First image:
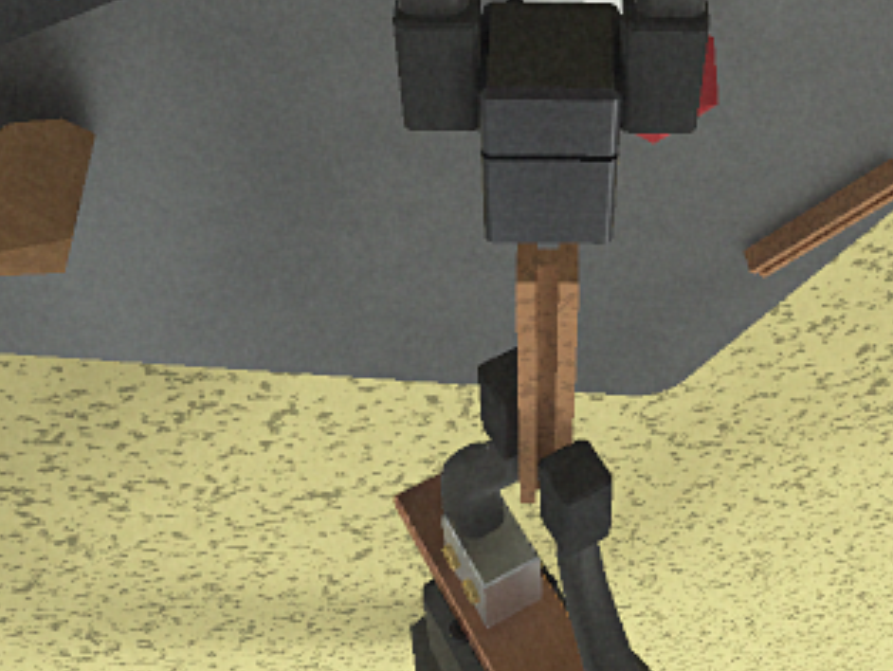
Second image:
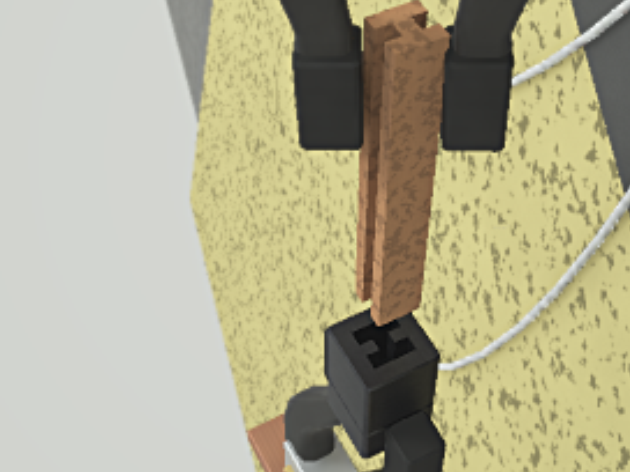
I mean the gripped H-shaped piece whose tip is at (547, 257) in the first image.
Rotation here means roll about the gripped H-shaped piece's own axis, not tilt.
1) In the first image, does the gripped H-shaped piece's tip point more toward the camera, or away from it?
Toward
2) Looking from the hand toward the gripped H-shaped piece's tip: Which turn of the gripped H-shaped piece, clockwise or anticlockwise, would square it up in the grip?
Clockwise
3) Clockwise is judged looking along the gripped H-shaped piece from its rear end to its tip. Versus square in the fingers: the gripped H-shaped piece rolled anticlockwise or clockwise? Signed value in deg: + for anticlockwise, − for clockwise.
+31
